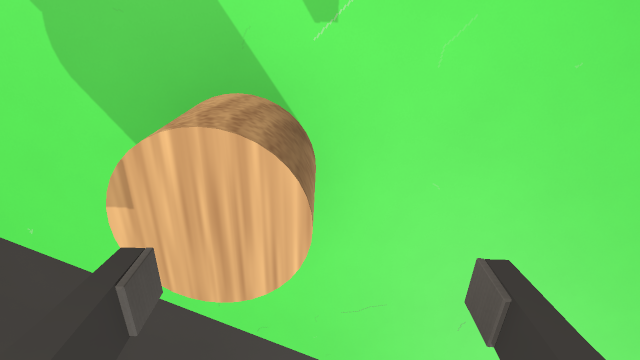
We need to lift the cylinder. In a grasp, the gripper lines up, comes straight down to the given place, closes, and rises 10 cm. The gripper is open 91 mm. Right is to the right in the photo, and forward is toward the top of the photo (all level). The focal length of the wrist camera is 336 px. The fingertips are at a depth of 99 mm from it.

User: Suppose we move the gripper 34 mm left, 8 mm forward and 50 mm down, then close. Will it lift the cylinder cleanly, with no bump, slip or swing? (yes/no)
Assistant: yes

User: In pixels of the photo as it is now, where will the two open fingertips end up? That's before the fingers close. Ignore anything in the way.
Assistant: [128, 176] and [345, 183]

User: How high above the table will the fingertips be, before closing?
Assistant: 19 mm

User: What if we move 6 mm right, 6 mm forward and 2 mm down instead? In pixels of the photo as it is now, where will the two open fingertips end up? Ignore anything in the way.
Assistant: [180, 248] and [491, 258]

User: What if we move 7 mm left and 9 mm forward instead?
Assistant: [129, 245] and [451, 256]

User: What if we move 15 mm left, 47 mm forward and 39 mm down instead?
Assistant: [139, 82] and [407, 91]

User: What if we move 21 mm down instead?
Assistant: [185, 230] and [446, 238]
